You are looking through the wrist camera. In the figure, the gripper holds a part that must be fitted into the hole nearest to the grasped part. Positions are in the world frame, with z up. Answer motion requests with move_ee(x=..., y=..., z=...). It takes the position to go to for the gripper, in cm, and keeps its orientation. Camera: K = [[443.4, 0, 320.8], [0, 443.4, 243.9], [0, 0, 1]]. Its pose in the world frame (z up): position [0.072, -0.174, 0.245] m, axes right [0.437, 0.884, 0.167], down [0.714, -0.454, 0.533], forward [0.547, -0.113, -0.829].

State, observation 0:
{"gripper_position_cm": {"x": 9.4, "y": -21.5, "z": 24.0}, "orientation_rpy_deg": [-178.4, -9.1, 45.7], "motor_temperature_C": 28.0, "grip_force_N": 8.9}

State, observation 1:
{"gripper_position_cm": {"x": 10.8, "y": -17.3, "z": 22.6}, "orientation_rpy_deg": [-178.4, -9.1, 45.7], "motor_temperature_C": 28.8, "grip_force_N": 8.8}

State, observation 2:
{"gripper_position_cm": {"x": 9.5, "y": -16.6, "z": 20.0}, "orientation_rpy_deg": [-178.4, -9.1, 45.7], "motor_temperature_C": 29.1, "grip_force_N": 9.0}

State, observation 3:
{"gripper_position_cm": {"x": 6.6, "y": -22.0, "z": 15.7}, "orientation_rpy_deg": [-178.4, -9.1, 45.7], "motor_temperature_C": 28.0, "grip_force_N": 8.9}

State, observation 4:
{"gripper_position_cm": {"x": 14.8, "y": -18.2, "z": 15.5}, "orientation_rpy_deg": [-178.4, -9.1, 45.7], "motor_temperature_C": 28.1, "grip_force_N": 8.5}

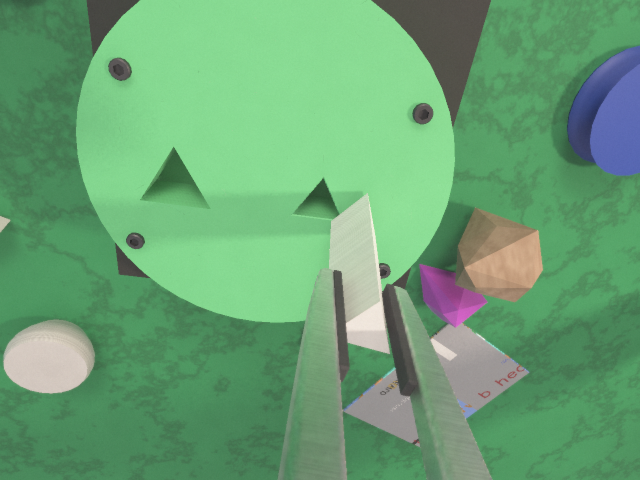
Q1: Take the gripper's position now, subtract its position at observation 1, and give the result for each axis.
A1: {"x": 4.0, "y": -0.9, "z": -7.1}

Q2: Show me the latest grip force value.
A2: 8.5 N
